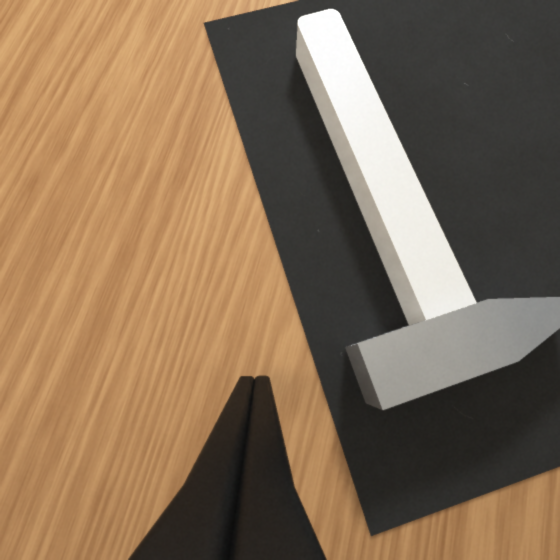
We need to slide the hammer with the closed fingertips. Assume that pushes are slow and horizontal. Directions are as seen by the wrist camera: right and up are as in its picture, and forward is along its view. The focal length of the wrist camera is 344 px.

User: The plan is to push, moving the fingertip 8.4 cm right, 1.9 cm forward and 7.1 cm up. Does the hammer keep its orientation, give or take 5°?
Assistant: No.

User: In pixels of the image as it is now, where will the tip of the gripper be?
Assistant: (429, 227)
